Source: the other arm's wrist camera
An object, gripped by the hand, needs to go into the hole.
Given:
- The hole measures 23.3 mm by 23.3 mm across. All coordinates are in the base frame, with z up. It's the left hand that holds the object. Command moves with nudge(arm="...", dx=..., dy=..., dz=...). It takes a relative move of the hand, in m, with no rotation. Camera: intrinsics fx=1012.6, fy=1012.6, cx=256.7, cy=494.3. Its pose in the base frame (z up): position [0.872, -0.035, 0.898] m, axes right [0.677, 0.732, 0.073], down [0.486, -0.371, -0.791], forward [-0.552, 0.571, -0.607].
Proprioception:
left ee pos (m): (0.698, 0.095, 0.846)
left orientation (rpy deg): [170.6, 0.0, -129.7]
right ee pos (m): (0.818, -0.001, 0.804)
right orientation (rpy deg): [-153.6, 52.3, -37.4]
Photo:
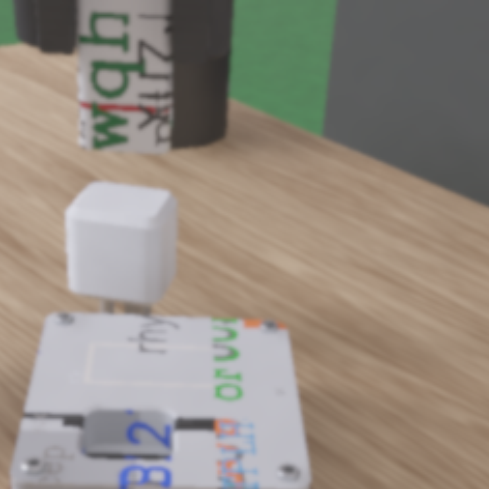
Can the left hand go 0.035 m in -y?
nudge(arm="left", dx=0.000, dy=-0.035, dz=0.000)
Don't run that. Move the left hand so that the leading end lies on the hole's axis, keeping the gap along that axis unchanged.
nudge(arm="left", dx=0.001, dy=-0.001, dz=0.000)
